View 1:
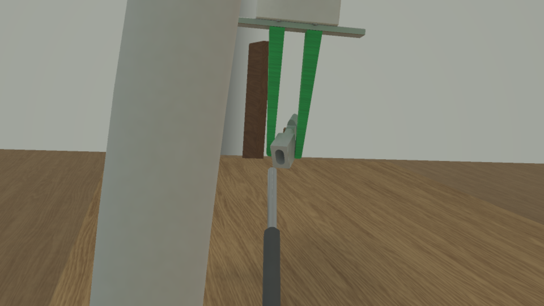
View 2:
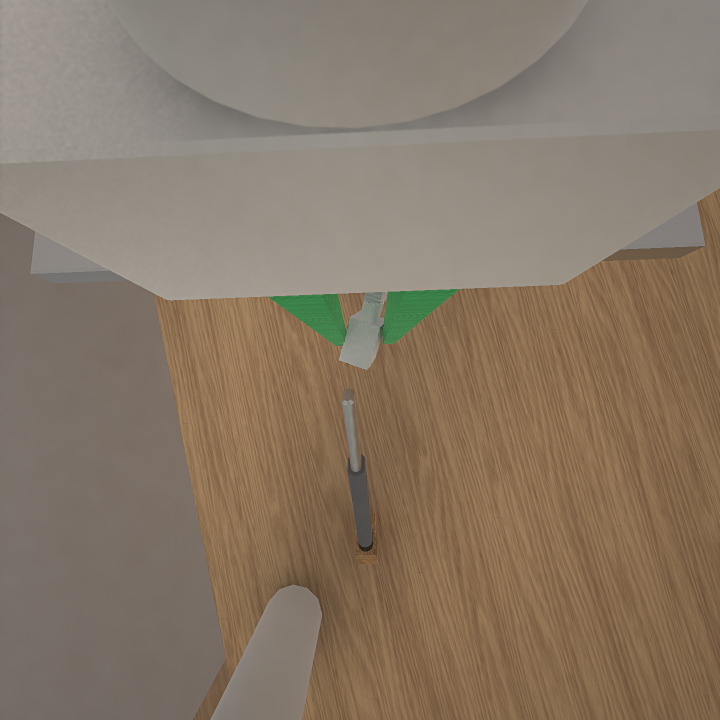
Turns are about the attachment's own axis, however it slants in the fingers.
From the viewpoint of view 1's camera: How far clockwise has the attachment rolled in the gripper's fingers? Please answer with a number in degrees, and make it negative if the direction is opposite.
-13
